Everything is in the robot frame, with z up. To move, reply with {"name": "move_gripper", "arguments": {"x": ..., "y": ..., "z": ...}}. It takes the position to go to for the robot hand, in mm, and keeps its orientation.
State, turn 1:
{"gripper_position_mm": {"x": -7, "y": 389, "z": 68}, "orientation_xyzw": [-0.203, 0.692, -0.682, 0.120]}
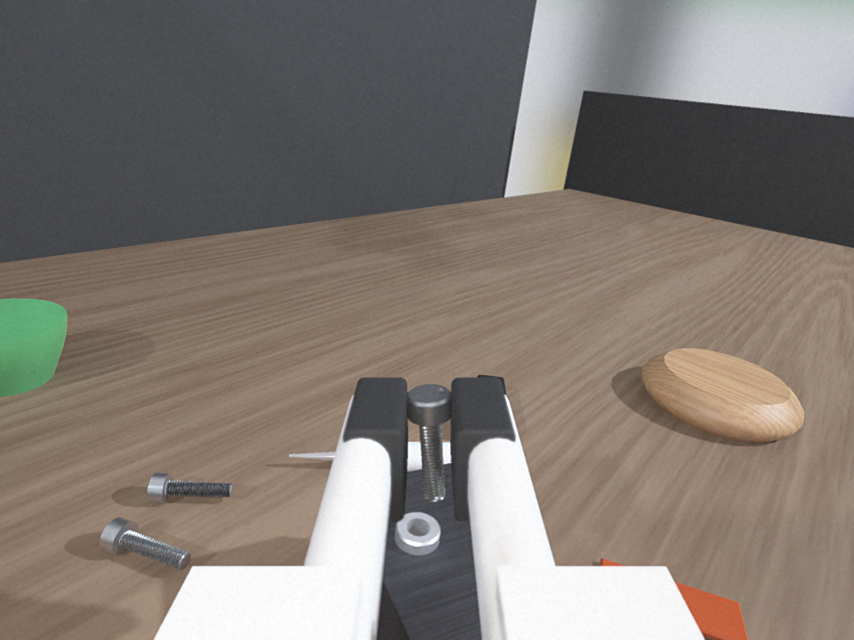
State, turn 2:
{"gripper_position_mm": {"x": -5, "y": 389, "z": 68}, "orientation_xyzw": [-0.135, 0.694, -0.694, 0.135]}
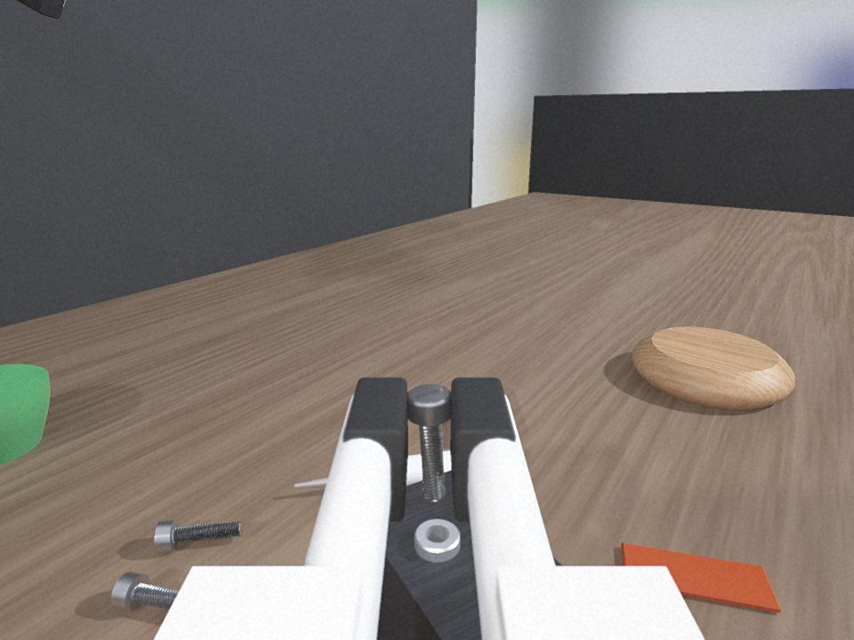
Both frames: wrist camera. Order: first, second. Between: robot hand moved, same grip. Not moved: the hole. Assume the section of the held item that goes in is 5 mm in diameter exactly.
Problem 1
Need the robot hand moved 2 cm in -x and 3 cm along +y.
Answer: {"name": "move_gripper", "arguments": {"x": -25, "y": 419, "z": 68}}
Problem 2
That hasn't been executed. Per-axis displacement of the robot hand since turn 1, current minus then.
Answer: {"x": 2, "y": 0, "z": 0}
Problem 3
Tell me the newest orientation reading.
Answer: [-0.135, 0.694, -0.694, 0.135]
